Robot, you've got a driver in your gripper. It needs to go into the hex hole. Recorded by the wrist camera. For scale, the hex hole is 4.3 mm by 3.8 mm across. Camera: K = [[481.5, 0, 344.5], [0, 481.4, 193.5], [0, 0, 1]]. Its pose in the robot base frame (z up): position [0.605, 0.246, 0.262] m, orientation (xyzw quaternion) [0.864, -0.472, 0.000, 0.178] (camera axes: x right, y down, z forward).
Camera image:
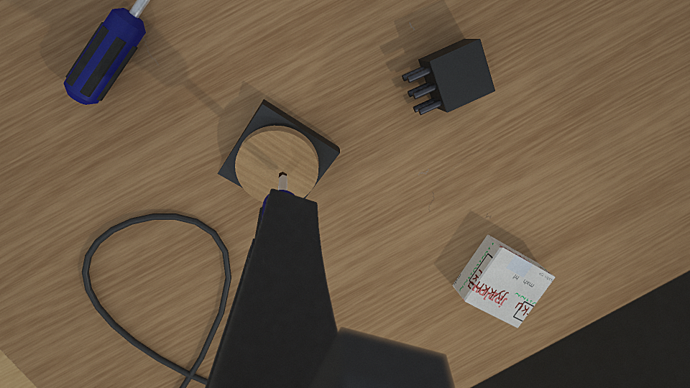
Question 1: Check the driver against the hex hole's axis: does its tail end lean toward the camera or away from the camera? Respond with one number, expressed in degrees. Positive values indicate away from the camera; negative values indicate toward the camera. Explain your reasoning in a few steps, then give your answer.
Tip at [283, 178]
10 mm back along its center line: [282, 185]
If it were straight, that would be at [281, 189]
The difference has a component of 3.3 px toward the camera
At about 2.0 px/mm, that's 3.3 / 2.0 = 1.6 mm
Its tail end leans asin(1.6 / 10) = 9° that way, so its tip points away from the camera
=> -9
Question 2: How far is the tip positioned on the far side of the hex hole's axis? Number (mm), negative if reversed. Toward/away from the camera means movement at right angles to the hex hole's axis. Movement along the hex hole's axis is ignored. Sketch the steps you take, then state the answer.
Tip at [283, 178], hex hole at [282, 175]
Gap along the axis ≈ 4.6 mm
Pushed straight in, it lands at [284, 173]
Its miss has a component of 2.1 px toward the camera
Scale that way ≈ 1.9 px/mm
Offset = 2.1 / 1.9 = 1.1 mm
=> -1.1
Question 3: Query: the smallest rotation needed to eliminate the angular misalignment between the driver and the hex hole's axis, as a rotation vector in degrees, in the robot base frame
[2, -10, 0]
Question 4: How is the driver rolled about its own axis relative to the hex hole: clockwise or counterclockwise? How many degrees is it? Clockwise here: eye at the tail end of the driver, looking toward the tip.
Unclear from this view: probably between 7° counterclockwise and 38° counterclockwise. A closer look or another angle would help.
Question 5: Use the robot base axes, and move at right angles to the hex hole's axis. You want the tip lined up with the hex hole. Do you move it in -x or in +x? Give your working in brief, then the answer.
Move right ≈ -0.6 mm, along [0.38, -0.92, 0.09]
Move away from the camera ≈ 1.1 mm, along [-0.89, -0.39, -0.22]
x: -0.6 × 0.38 + 1.1 × -0.89 = -1.2 mm
=> -x
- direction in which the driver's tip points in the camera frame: [-0.10, -0.35, 0.93]
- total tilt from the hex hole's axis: 10°
